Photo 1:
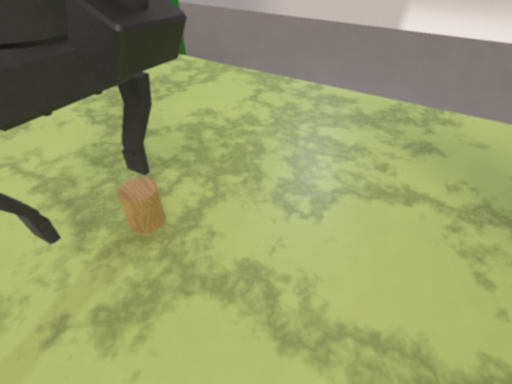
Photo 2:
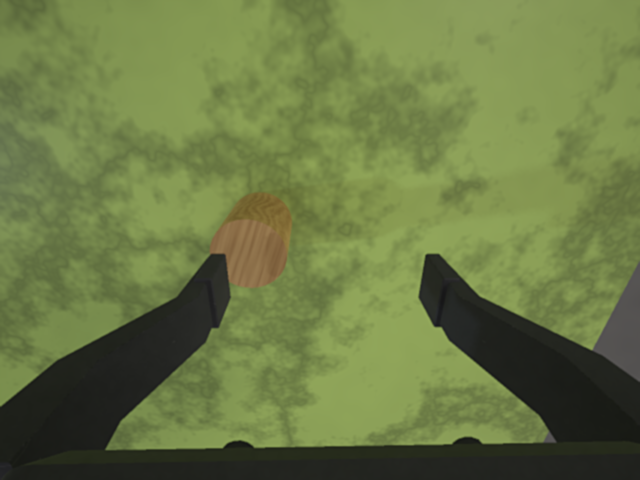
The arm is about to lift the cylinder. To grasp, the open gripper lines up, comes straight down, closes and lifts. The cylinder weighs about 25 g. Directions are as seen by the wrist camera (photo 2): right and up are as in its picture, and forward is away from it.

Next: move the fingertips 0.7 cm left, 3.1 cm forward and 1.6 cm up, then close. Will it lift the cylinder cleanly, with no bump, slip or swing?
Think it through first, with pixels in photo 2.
Open fingertips: [232, 238] and [389, 238]
Their height above the table: 2.2 cm
Way in: a finger hits the cylinder at [217, 235].
Answer: No.
